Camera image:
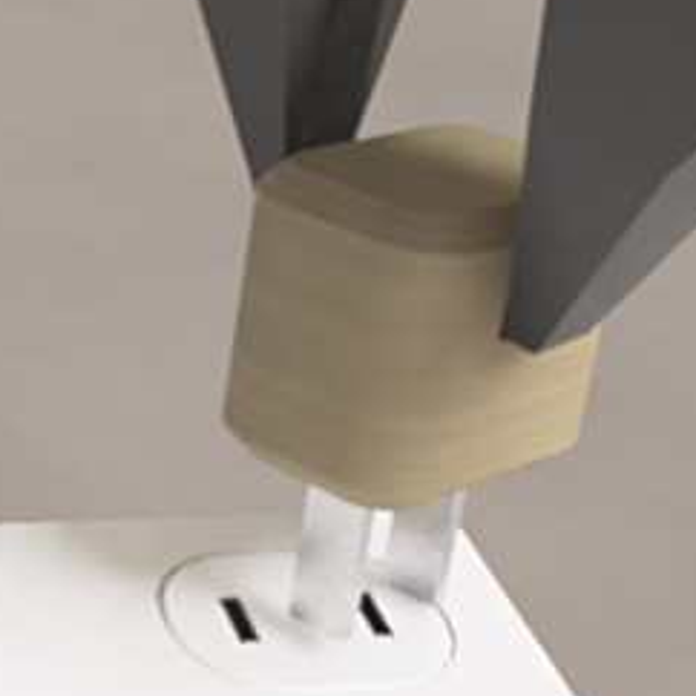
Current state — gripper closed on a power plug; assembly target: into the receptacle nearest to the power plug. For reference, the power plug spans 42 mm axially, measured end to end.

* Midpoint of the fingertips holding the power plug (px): (414, 270)
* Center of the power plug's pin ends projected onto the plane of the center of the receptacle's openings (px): (363, 620)
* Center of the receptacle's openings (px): (306, 617)
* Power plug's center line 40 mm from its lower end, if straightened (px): (465, 213)

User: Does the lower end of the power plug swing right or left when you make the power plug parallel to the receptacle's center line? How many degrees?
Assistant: Left, 3°

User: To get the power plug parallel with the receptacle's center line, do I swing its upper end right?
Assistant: Yes

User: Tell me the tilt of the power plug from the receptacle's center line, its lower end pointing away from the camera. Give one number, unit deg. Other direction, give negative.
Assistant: -8

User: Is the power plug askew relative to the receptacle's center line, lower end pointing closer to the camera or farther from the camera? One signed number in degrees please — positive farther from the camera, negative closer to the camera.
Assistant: -8

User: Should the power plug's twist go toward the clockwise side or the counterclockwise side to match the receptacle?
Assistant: clockwise

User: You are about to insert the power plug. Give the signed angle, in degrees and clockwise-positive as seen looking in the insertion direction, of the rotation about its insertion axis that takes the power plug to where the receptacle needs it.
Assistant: +28°

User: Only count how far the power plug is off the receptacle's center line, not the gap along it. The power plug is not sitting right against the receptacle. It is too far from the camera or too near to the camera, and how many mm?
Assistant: Too far from the camera, by 1.7 mm.

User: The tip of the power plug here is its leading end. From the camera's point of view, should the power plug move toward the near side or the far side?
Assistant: Toward the near side.
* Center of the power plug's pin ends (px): (365, 611)
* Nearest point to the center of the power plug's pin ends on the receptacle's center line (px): (308, 608)
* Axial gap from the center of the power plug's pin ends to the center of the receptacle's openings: 1.0 mm
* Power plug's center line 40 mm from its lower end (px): (444, 186)
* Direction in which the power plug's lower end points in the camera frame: [-0.08, 0.89, 0.44]
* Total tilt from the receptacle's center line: 8°
